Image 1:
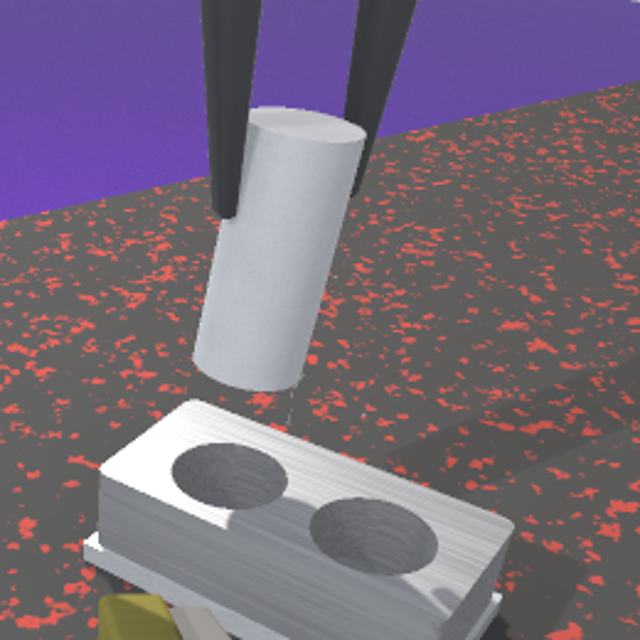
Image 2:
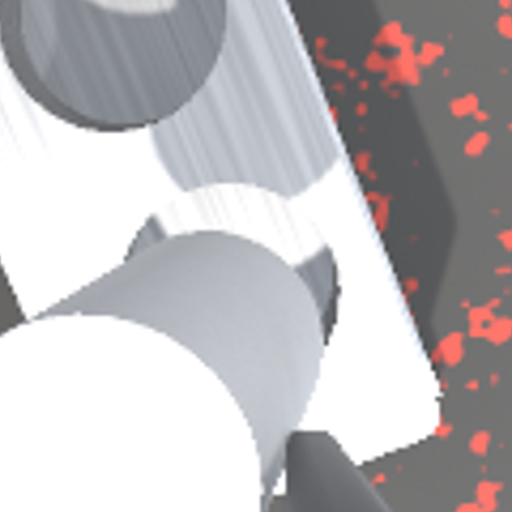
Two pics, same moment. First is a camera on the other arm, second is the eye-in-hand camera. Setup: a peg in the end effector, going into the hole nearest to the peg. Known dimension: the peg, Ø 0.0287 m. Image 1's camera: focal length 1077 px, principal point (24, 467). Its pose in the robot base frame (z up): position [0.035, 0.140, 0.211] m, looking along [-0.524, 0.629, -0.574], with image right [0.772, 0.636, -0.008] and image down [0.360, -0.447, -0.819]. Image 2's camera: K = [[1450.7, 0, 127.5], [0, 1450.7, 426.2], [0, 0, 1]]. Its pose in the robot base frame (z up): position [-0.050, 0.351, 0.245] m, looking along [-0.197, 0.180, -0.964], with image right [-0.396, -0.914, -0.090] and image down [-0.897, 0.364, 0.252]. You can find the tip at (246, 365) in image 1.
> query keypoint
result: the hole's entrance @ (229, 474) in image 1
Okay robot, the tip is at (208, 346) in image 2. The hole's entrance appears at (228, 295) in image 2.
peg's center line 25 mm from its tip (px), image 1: (267, 278)
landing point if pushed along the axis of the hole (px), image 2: (216, 299)
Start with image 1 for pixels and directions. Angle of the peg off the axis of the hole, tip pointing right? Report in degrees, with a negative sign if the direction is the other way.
-6
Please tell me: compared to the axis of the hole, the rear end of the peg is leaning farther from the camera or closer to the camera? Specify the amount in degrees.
4 degrees farther
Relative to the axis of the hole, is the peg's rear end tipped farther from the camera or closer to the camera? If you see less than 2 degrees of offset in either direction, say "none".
farther
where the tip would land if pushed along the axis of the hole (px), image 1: (232, 472)
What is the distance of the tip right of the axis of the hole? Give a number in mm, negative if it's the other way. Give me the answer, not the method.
0.9
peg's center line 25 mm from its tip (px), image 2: (172, 388)
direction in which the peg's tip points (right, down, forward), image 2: [0.21, -0.23, 0.95]
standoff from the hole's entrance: 34.9 mm
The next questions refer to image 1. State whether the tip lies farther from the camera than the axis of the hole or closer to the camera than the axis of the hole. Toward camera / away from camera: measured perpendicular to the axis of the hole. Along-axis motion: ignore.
farther
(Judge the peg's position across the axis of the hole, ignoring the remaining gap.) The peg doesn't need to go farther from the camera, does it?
No, it doesn't.
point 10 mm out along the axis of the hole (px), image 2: (226, 307)
